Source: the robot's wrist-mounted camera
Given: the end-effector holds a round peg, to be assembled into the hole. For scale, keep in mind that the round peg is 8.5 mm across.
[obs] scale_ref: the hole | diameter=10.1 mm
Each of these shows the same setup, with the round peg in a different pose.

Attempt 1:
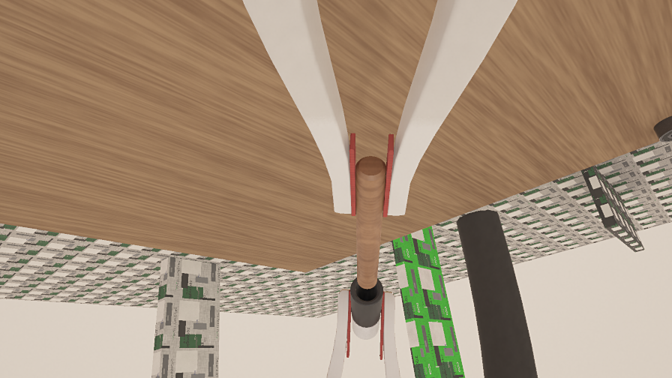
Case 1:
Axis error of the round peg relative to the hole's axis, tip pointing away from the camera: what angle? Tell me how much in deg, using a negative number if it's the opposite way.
0
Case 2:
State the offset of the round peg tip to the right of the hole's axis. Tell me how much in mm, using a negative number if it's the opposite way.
0
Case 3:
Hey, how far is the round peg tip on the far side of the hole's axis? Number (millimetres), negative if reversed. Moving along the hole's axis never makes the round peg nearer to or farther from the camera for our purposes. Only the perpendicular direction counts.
0
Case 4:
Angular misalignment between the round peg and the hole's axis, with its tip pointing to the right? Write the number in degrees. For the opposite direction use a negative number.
0

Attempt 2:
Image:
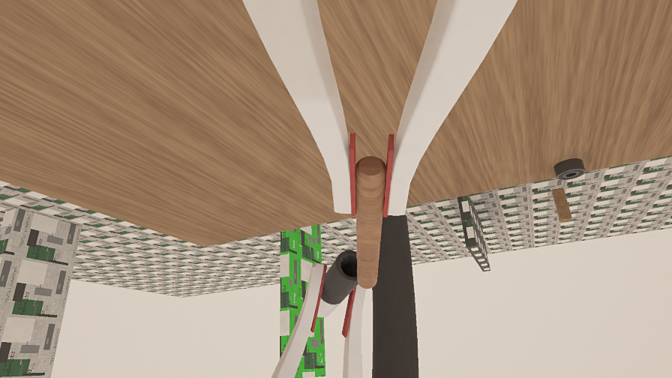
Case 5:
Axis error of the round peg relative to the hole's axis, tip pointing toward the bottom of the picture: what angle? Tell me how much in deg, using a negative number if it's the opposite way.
+1
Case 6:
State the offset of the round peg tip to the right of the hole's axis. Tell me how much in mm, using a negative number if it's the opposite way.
+5
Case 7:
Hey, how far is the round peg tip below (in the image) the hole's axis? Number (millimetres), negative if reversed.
+8
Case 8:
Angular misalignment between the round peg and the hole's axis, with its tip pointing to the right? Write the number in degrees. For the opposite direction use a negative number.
+19

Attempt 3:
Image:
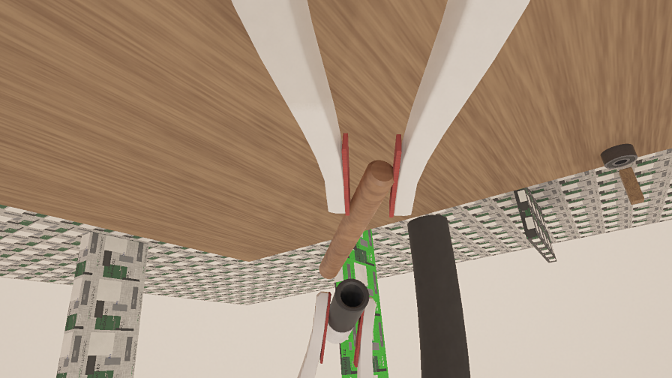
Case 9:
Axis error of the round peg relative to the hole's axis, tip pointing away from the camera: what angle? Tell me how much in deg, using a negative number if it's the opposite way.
+1
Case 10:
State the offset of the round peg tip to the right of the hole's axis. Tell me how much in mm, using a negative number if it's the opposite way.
-13
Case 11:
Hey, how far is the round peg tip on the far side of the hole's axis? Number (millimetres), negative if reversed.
+5
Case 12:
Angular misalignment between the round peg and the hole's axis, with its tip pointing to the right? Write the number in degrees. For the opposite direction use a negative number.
-5

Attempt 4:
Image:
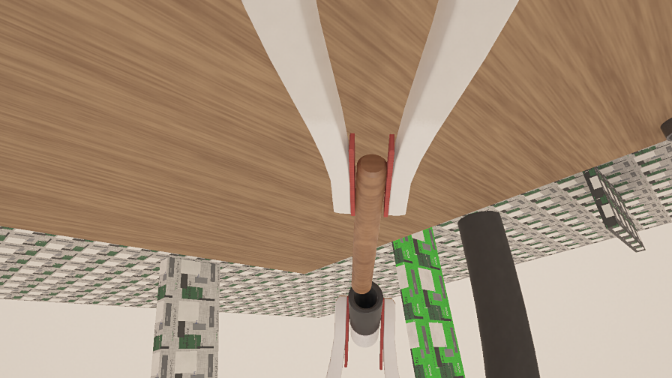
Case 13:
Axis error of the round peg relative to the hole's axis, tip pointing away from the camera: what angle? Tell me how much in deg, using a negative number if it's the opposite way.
-2
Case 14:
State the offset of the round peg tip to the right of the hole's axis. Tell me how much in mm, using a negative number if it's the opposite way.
-2
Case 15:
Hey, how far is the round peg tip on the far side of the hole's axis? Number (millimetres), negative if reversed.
+4
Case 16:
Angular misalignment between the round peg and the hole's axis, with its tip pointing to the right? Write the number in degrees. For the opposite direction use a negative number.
-2

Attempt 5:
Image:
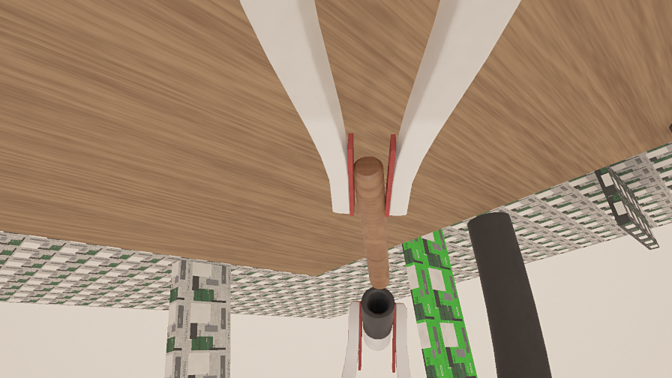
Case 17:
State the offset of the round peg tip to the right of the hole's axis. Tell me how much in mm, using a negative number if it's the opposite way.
0
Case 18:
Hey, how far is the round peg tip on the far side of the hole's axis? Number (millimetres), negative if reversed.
+6
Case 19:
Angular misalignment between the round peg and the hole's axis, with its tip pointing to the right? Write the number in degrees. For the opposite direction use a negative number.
+3

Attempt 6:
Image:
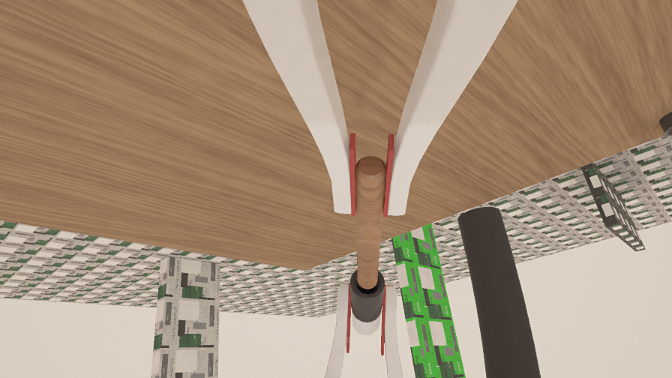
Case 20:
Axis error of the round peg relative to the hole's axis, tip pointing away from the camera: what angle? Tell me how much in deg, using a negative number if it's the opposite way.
0
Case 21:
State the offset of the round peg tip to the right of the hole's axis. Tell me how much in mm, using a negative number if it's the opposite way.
0
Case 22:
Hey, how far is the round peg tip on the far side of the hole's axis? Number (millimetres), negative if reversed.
0
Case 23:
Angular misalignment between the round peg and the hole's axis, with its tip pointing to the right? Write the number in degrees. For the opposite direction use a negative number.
0

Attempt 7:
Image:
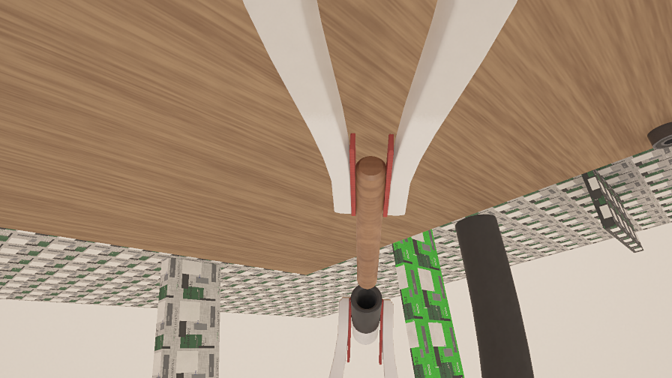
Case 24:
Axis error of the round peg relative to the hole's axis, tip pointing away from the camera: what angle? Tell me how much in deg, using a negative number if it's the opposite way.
0
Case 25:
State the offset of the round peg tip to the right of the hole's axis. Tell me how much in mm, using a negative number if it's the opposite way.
0
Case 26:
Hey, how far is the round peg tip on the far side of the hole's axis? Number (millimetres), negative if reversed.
0
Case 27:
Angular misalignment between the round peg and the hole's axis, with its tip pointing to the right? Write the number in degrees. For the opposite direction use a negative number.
0

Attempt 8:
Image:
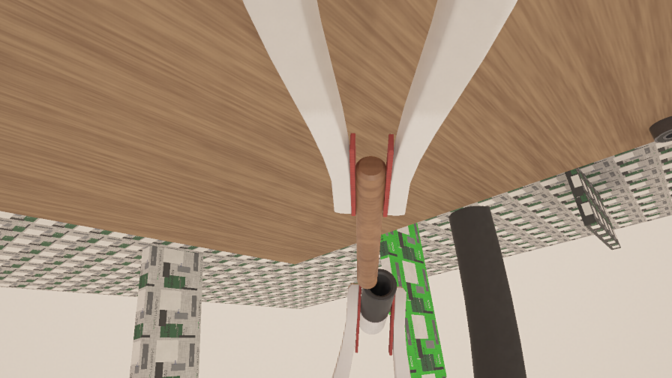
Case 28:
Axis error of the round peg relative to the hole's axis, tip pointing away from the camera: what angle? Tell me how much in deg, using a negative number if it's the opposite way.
0
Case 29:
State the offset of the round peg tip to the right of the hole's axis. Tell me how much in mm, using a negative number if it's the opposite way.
-6
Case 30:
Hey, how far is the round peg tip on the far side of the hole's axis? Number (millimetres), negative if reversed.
-2
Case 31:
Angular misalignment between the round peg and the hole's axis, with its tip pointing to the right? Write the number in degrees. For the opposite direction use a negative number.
+3
